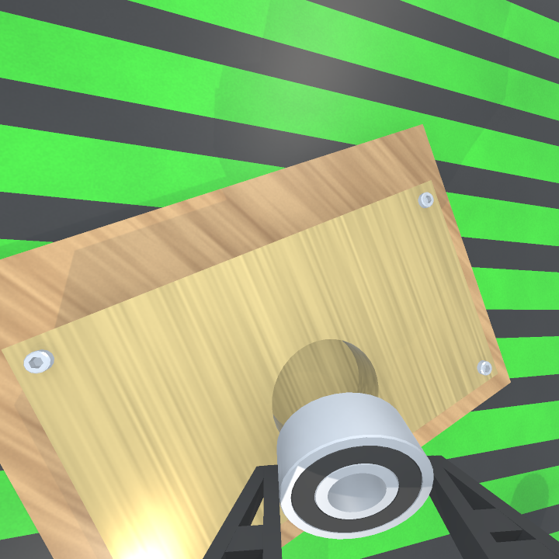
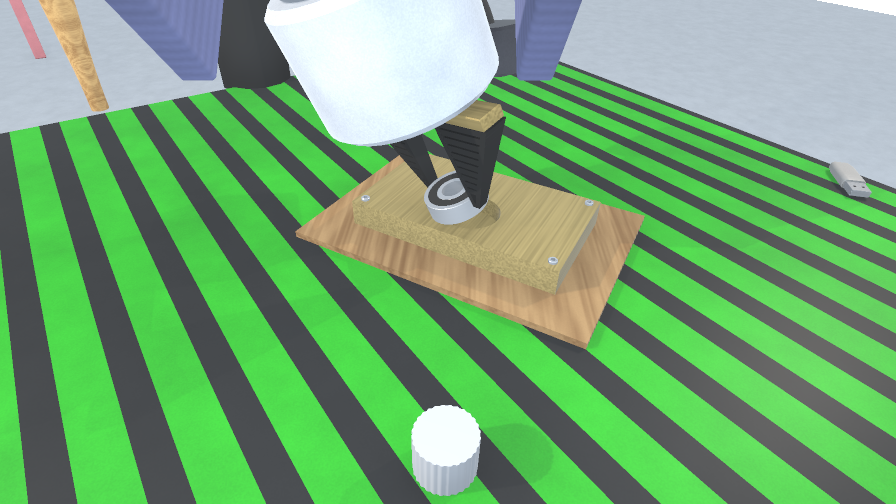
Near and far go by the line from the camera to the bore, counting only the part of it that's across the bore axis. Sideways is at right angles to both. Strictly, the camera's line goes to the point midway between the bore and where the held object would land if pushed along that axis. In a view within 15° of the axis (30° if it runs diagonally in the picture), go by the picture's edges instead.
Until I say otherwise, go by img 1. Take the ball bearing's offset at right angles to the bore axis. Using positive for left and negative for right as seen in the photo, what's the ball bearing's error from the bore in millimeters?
+5.3 mm

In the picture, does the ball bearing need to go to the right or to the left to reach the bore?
It needs to go to the right.

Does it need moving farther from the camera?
No.

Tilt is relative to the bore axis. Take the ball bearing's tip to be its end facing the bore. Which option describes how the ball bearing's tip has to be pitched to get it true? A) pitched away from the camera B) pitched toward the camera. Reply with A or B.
A

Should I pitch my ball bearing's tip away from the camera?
Yes.

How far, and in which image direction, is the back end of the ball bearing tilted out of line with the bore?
19.7° to the left

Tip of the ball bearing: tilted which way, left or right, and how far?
19.7° to the right

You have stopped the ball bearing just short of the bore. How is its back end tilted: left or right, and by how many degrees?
Left, 19.7°
